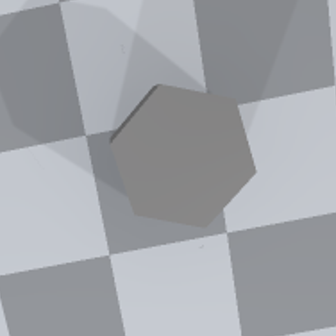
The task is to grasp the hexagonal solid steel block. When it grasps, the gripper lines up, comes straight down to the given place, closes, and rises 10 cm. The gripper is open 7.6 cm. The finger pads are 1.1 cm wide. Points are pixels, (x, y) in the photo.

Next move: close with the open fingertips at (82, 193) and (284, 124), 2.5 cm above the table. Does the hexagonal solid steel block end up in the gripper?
Yes.
